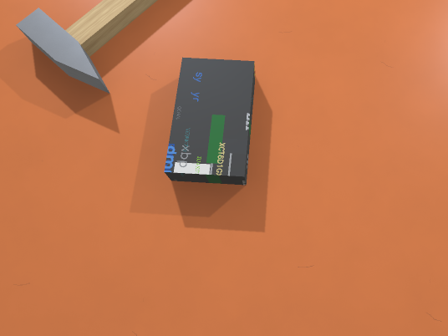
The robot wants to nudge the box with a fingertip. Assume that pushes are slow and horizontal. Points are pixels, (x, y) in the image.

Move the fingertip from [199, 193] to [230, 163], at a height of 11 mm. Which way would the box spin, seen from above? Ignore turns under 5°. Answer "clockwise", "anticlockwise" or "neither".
anticlockwise
